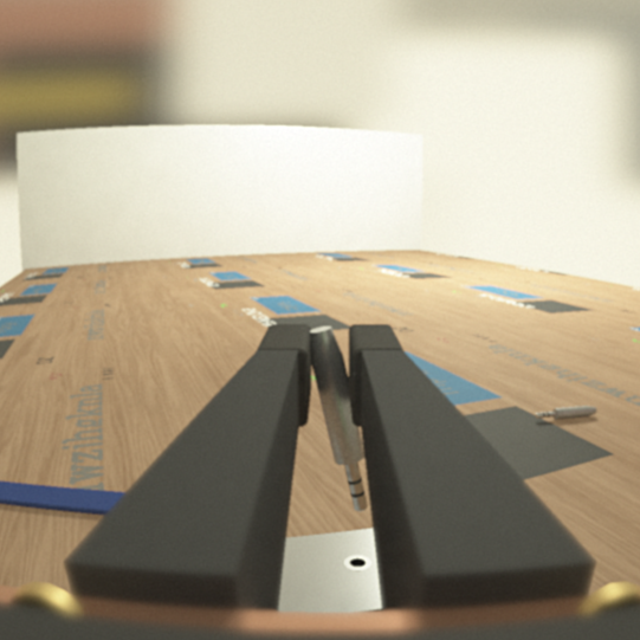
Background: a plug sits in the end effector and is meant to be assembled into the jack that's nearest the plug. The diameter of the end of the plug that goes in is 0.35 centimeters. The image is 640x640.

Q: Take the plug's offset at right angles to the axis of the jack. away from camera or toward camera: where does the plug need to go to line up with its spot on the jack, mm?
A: toward camera, 2.0 mm
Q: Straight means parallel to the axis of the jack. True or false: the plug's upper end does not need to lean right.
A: false
